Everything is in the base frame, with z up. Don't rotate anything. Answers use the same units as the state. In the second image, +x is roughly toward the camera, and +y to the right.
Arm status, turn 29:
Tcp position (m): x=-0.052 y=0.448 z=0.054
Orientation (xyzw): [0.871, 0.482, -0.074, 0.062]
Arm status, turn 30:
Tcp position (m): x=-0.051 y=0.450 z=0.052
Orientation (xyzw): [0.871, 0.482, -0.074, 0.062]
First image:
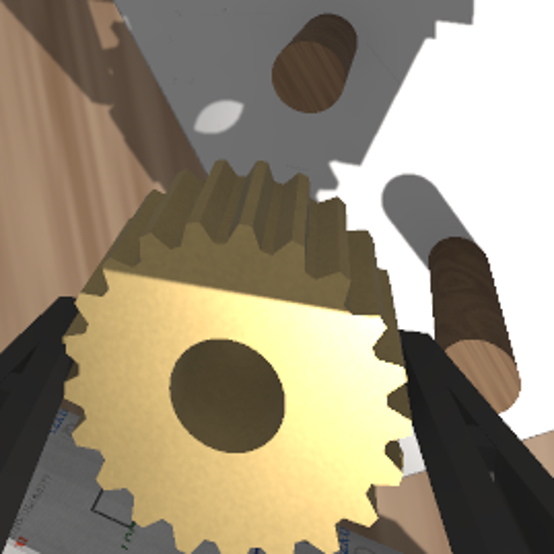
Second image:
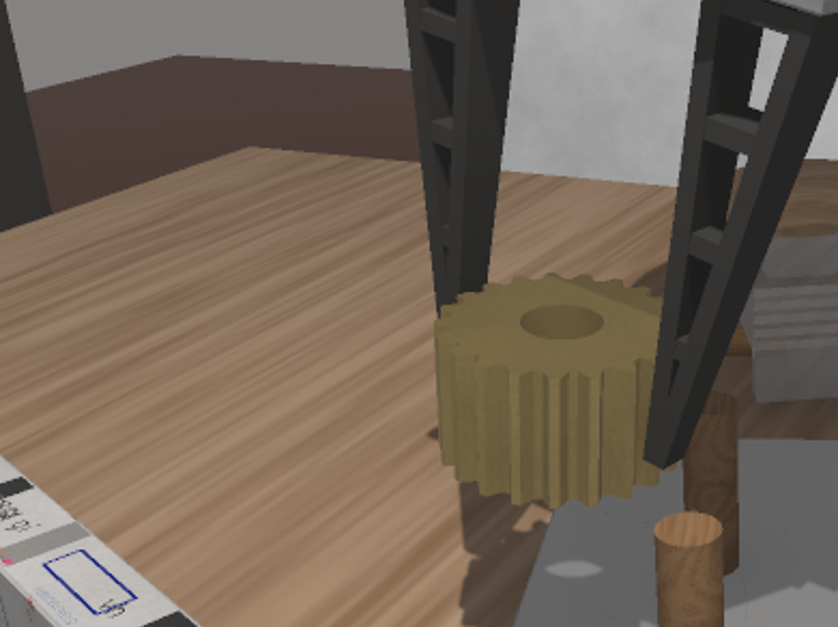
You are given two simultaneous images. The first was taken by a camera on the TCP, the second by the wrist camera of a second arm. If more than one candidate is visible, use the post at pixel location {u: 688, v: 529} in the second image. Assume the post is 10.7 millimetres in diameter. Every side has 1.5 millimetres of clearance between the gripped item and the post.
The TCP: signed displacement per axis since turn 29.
x=0.001 y=0.002 z=-0.002
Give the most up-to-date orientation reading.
[0.871, 0.482, -0.074, 0.062]
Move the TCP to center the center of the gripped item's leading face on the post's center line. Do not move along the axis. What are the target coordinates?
x=-0.028 y=0.474 z=0.052
